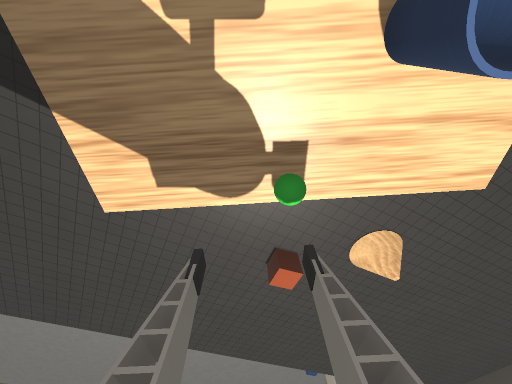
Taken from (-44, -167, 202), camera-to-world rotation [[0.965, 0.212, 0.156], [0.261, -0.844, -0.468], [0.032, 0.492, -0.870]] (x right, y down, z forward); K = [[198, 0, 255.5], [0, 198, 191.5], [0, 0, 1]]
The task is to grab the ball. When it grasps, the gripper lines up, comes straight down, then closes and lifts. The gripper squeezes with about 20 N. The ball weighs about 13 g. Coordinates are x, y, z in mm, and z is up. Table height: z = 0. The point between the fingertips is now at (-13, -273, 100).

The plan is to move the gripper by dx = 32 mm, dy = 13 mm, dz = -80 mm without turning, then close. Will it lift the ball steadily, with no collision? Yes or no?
Yes

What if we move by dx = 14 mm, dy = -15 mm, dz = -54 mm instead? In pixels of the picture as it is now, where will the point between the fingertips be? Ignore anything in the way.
(262, 226)

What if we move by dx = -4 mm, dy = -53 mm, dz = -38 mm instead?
(236, 262)
